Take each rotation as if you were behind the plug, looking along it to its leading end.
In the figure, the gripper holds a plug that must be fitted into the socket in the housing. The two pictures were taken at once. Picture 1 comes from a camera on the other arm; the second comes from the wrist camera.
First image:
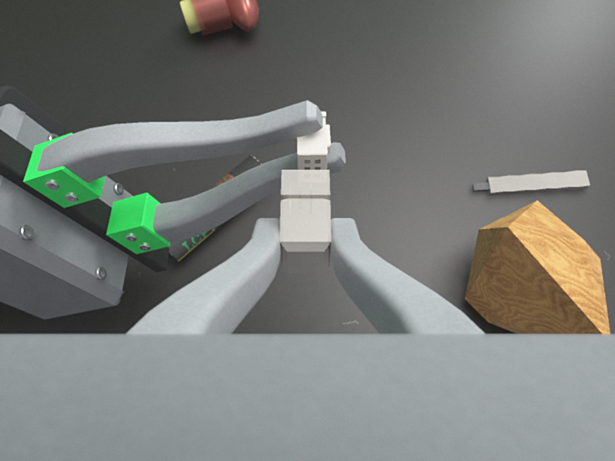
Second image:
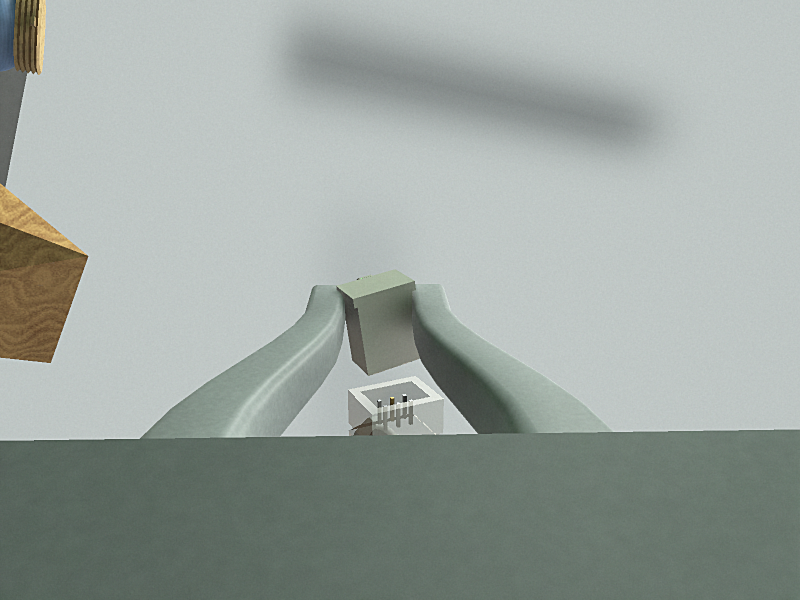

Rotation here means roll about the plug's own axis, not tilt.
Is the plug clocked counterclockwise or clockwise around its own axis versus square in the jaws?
counterclockwise
